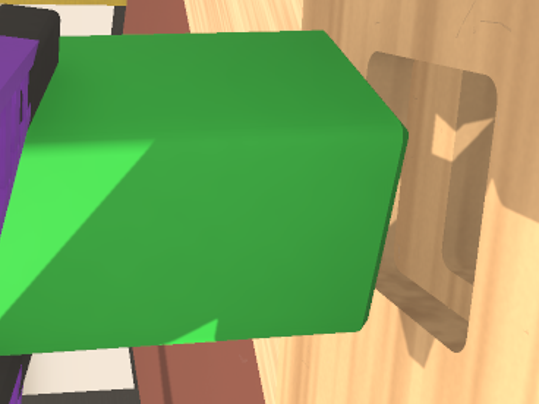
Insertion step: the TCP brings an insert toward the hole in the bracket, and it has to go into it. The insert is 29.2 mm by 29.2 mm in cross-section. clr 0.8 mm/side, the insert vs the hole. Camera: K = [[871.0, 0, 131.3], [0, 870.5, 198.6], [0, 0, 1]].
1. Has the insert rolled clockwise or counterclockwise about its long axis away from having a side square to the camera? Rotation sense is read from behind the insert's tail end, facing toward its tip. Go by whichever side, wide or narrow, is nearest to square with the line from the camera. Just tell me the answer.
Clockwise

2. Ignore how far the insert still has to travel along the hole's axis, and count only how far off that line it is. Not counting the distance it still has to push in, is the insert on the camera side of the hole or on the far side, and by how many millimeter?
On the far side, 7 mm.

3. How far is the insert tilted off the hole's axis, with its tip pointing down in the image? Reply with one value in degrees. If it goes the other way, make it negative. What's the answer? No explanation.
-1.4

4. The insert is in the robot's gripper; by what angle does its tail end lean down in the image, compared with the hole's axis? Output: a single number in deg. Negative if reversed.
1.4

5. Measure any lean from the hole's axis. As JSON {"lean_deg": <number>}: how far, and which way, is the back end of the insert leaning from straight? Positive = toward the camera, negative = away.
{"lean_deg": -2.5}

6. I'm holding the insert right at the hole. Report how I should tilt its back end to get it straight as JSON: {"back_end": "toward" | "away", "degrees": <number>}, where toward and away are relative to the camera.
{"back_end": "toward", "degrees": 2.5}

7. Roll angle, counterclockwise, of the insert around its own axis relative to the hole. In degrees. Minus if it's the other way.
-17.5

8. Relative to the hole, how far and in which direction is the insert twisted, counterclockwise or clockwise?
It's twisted 17.5° clockwise.

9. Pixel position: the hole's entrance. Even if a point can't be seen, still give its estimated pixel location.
[411, 189]

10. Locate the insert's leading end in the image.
[348, 175]

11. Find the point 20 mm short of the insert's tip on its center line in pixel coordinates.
[195, 182]

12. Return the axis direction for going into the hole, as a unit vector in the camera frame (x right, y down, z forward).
[0.99, -0.02, 0.17]

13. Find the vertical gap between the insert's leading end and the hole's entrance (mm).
5

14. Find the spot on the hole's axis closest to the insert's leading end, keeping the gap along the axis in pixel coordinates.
[373, 190]
